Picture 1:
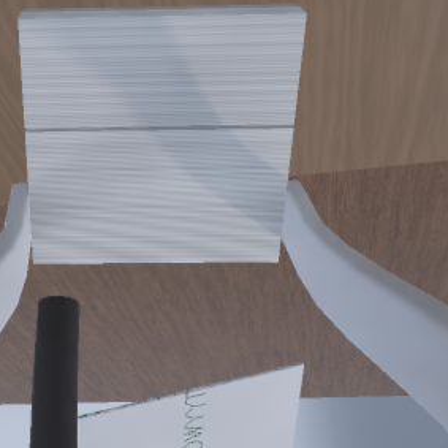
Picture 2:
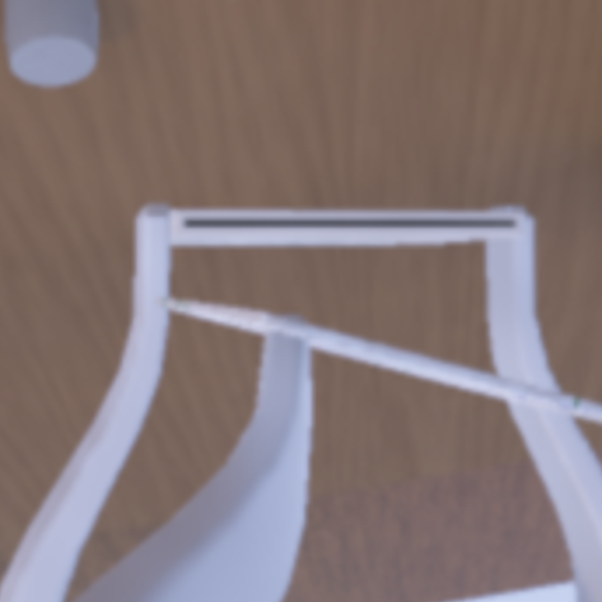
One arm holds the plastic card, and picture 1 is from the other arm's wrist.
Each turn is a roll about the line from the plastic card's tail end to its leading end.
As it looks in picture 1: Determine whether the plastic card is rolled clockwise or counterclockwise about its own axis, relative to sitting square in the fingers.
counterclockwise
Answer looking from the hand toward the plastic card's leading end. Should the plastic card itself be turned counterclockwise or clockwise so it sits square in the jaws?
counterclockwise
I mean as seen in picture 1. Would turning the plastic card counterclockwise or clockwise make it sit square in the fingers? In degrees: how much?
clockwise, 16 degrees
